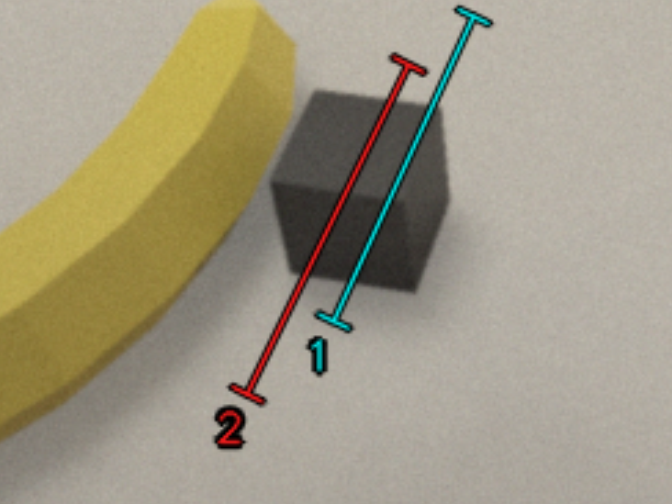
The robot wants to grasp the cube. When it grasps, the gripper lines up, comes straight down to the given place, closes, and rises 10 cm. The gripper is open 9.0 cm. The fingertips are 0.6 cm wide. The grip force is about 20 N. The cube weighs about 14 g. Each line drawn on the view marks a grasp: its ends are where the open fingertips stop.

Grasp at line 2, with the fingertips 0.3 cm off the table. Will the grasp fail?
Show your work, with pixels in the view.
Open fingertips: [247, 394] and [408, 64]
Way in: clear.
The fingers overlap it by 2.2 cm from their tips.
Width at the pads: 2.4 cm
Once gripped, the pads press on it head-on.
Weight: about 14 g
Center of mass: [364, 191], 0.8 cm horizontally from the middle of where it's gripped
The pads can hold that.
Answer: No.
